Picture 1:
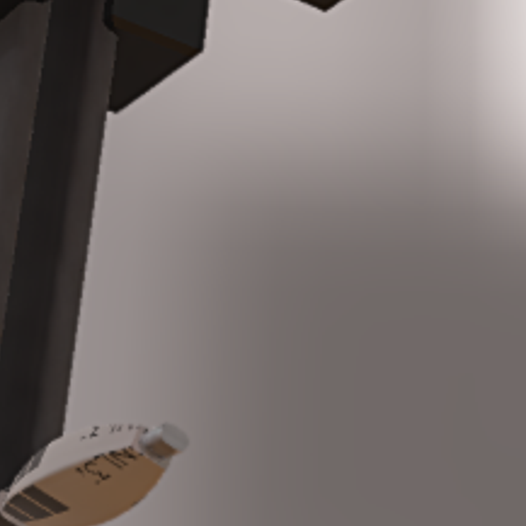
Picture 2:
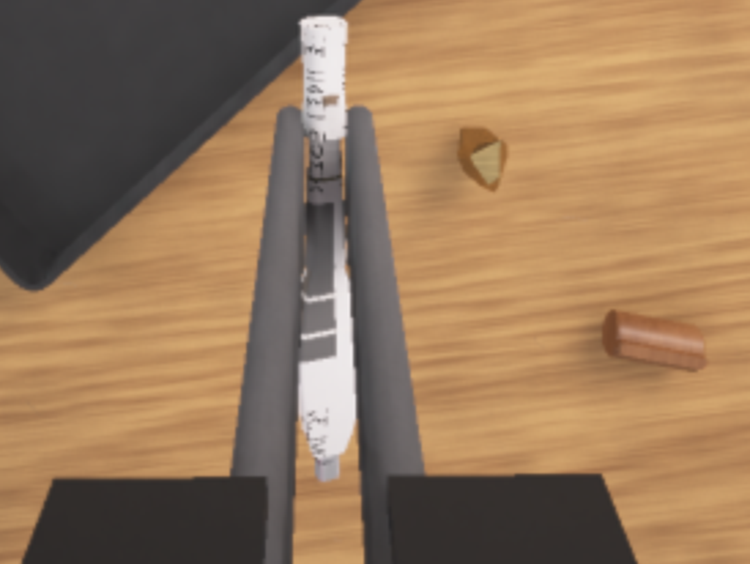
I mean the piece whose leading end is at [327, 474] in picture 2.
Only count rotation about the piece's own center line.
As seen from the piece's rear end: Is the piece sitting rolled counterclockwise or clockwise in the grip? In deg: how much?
Counterclockwise, 17°

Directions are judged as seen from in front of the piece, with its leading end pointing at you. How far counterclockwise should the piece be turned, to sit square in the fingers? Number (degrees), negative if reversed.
17

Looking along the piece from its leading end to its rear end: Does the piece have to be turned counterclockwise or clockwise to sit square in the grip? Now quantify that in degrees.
Counterclockwise, 17°

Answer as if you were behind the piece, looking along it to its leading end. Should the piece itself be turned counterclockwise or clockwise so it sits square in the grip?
Clockwise
